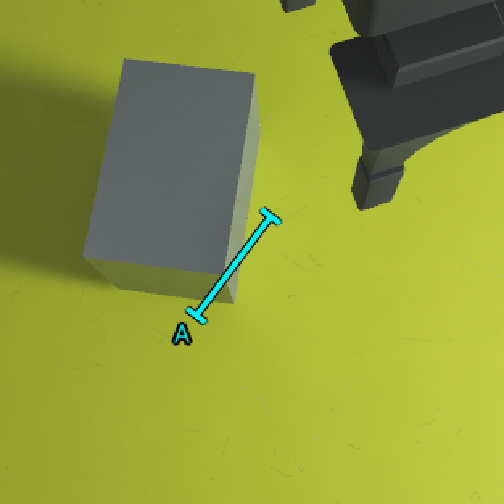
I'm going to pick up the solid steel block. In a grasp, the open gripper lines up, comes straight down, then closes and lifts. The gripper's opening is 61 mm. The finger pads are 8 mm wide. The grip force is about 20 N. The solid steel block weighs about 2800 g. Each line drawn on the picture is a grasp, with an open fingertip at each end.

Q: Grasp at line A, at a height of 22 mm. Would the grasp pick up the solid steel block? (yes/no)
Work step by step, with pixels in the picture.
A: Open fingertips: [196, 315] and [270, 216]
Way in: clear.
The fingers overlap it by 40 mm from their tips.
They meet a corner or a slope.
That's too steep for friction to hold.
Answer: no
